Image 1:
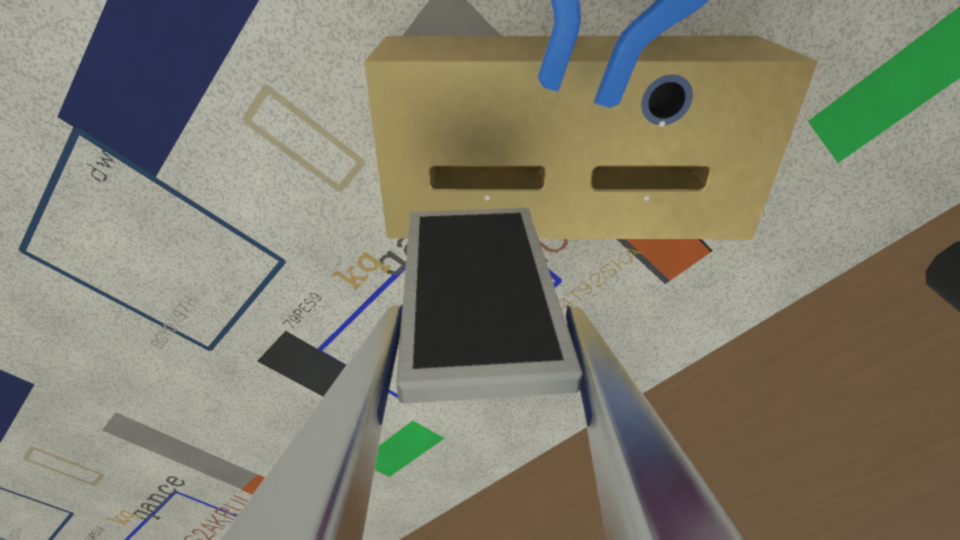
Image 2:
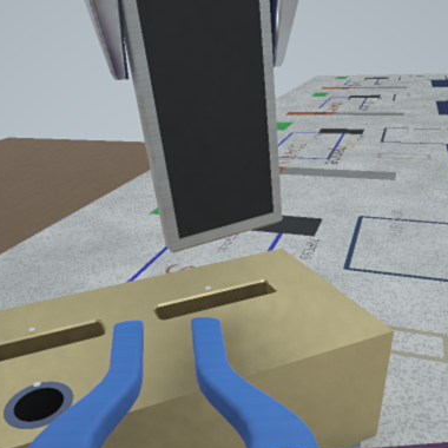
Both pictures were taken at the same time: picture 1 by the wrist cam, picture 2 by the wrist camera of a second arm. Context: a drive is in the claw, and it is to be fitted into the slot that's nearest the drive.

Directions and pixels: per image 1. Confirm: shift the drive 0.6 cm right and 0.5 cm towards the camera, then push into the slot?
Not yet. Swing the drive's back end 5° left, pivoting on its leading end. Then make that move, and push it straight in.
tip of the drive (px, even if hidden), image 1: (469, 216)
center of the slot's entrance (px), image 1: (487, 178)
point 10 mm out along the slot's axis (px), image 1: (487, 189)
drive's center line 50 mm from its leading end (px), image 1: (479, 300)
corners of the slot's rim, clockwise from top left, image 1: (428, 166), (545, 167), (544, 190), (430, 189)
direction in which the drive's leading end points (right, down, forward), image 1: [-0.08, -0.58, 0.81]
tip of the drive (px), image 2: (225, 234)
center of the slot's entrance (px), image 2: (216, 298)
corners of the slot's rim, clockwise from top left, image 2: (152, 306), (265, 279), (278, 290), (160, 320)
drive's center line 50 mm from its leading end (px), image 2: (206, 88)
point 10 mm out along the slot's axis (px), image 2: (215, 274)
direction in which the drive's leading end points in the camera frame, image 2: [0.13, 0.86, 0.50]
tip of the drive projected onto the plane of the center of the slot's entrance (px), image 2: (227, 288)
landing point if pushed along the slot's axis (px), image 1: (471, 189)
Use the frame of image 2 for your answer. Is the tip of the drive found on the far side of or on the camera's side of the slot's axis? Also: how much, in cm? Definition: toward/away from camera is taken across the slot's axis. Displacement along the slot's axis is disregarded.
far side, 0.7 cm
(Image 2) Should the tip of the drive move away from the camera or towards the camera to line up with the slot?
towards
